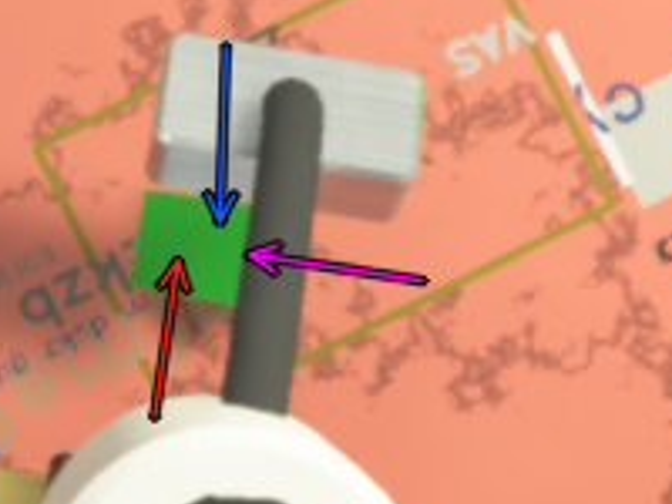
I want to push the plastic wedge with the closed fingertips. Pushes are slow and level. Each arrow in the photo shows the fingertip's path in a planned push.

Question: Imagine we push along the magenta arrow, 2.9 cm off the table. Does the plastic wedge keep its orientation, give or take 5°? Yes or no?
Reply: Yes
